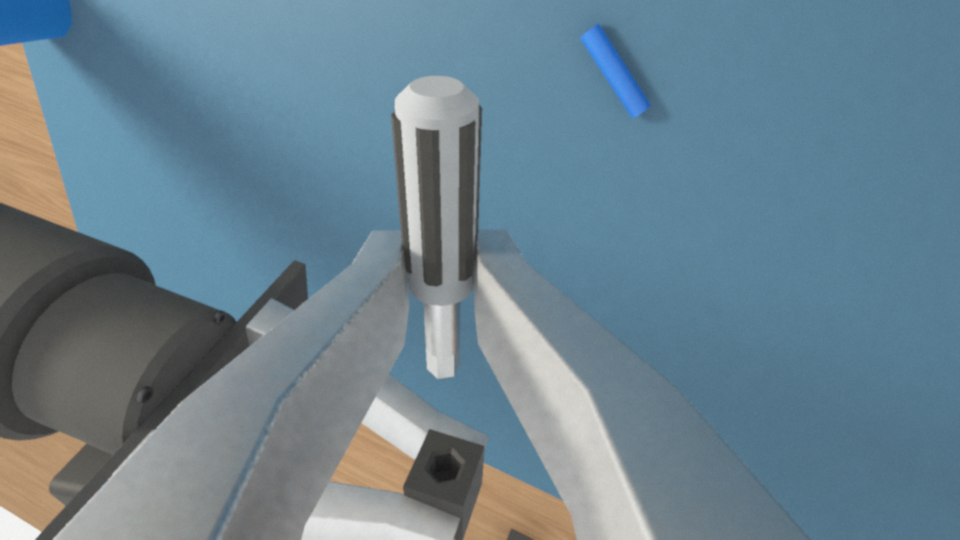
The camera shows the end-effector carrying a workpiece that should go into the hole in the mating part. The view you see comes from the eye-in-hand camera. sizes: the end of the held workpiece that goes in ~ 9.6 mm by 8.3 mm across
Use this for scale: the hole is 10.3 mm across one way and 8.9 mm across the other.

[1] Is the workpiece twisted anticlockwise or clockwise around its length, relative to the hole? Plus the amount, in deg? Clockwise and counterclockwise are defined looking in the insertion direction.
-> 0.0 degrees
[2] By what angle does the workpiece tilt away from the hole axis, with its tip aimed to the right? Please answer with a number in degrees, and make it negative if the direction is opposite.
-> 0.0
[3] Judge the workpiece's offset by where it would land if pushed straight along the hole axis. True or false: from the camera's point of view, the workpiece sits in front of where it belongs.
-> False
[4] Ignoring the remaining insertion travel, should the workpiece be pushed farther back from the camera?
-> No.
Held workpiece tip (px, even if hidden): [443, 367]
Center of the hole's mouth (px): [445, 465]
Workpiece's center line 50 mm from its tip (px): [440, 229]
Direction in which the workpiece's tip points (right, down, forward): [-0.03, 0.76, 0.65]
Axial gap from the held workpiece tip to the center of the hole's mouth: 29.6 mm
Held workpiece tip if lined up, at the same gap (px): [443, 408]
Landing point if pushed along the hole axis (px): [444, 425]
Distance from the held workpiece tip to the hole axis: 14.2 mm
